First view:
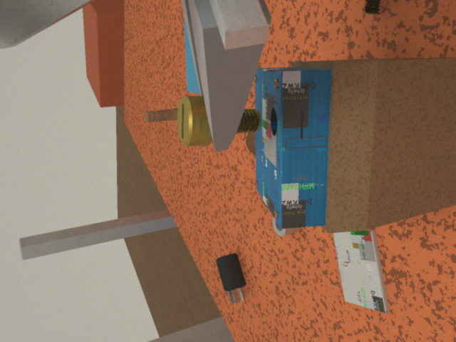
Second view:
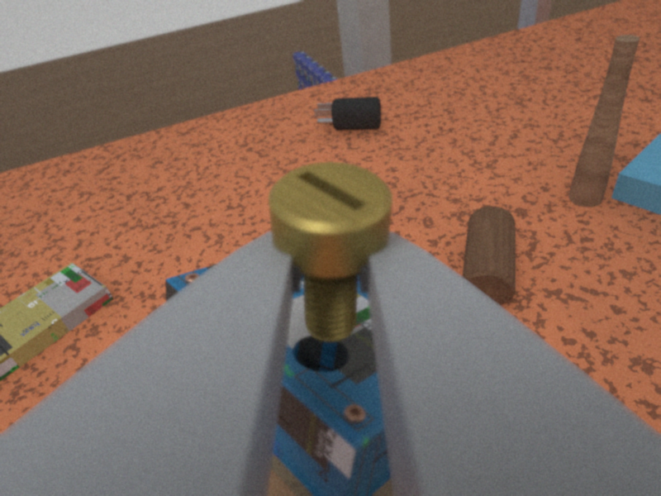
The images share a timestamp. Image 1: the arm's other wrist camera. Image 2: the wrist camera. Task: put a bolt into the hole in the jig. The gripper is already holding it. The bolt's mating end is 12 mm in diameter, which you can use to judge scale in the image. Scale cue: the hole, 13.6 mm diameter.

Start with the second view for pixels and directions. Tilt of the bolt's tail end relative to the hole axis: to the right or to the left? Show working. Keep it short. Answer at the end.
Tip at (330, 323)
30 mm back along its center line: (330, 218)
If it were straight, that would be at (348, 202)
The difference has a component of 15.4 px to the left
At about 5.07 px/mm, that's 15.4 / 5.07 = 3.0 mm
Its tail end leans asin(3.0 / 30) = 6° that way, so its tip points to the right
=> Left
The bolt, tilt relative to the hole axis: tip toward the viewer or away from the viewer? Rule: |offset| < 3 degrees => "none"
Away
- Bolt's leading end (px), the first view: (255, 120)
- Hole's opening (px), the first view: (273, 122)
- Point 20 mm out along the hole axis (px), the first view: (232, 124)
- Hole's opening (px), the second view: (320, 352)
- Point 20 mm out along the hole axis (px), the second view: (331, 280)
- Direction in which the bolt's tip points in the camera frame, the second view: [0.00, 0.77, 0.64]
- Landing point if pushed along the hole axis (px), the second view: (325, 353)
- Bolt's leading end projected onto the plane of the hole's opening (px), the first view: (273, 120)
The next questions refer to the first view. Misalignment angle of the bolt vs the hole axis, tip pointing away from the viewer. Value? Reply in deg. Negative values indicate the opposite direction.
15
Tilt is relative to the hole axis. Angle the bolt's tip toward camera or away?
toward
